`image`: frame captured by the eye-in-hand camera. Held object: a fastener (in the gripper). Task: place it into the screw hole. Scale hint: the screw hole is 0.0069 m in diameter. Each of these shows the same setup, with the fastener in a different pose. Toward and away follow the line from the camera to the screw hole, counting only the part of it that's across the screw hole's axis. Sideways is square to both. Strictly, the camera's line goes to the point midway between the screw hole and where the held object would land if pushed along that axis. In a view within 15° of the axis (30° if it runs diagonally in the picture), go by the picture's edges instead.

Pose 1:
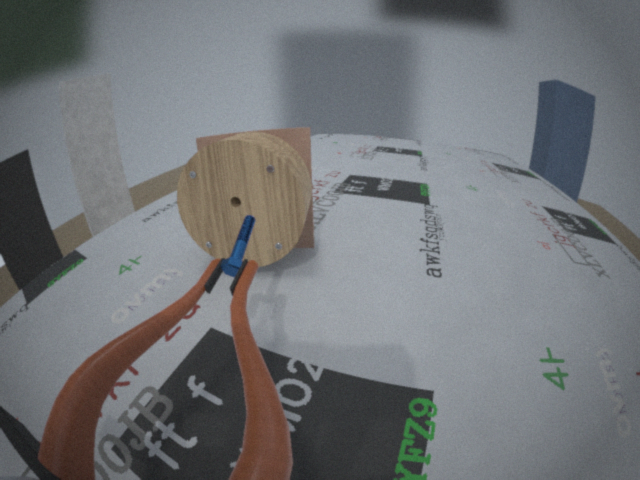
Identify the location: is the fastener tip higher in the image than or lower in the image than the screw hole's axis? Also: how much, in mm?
Lower, 0.3 mm

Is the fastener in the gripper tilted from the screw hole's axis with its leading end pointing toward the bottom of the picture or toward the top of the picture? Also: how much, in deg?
Up, 18°

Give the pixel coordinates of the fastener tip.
[250, 218]

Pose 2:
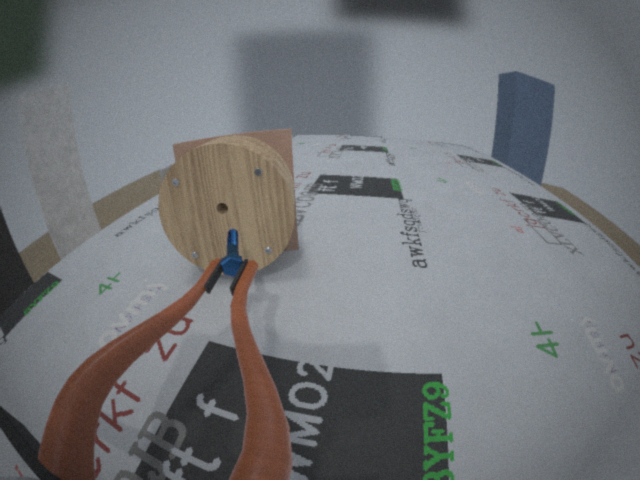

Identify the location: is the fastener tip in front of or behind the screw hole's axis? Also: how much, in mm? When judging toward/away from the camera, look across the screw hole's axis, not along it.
Behind, 2.3 mm

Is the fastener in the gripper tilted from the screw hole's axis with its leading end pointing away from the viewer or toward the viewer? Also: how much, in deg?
Away, 7°

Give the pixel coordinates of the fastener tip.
[232, 233]

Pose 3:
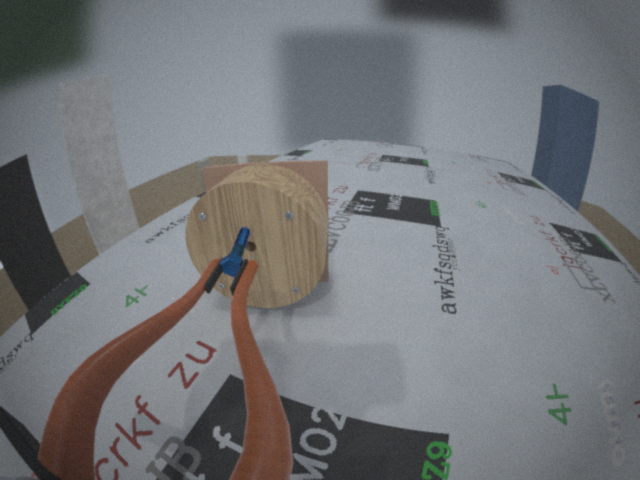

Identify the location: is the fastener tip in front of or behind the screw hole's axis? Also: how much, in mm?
In front, 8.8 mm

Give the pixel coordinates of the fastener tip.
[245, 231]

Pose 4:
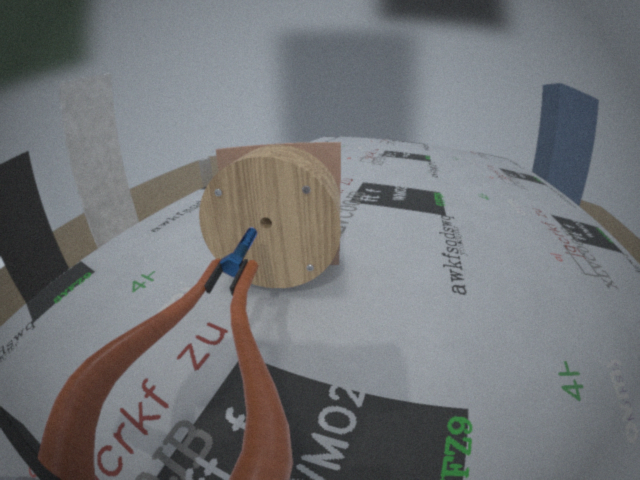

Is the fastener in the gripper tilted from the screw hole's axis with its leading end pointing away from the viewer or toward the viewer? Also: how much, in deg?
0°

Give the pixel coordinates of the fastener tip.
[252, 232]
